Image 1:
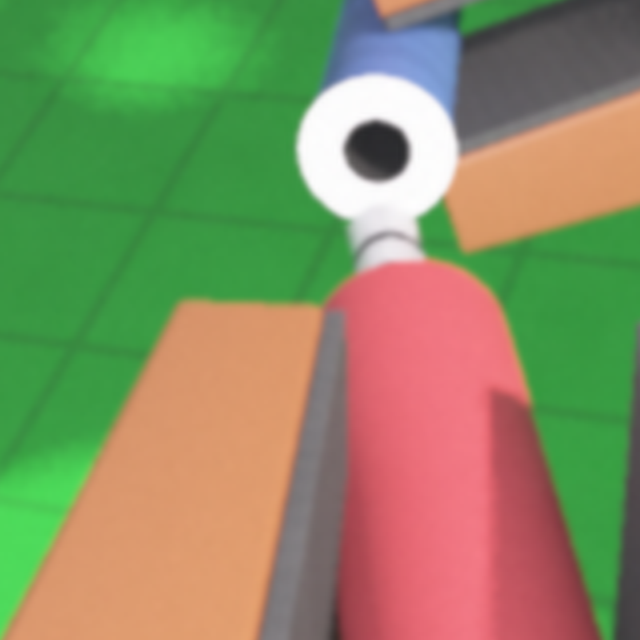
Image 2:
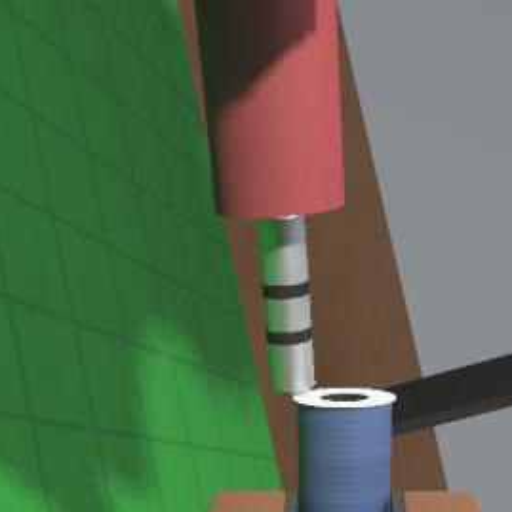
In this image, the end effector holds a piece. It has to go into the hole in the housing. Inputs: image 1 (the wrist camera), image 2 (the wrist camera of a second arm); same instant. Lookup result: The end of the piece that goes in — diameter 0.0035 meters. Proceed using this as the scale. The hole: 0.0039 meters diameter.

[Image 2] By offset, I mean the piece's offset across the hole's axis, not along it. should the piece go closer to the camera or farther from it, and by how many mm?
closer to the camera, 1.2 mm
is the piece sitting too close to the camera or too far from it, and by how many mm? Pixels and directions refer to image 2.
too far from the camera, 1.2 mm
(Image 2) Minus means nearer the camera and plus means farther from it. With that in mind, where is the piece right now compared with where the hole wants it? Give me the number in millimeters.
+1.2 mm
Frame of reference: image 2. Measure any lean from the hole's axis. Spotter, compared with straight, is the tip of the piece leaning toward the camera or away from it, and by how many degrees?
Away from the camera, 8°
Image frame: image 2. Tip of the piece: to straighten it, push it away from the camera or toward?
Toward
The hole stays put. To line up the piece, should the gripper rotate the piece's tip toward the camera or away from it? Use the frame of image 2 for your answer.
Rotate the tip 8° toward the camera.
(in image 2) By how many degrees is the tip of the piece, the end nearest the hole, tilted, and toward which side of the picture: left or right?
3° to the right
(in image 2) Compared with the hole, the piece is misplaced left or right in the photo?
Left
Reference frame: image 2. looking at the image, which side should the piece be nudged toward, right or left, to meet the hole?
right
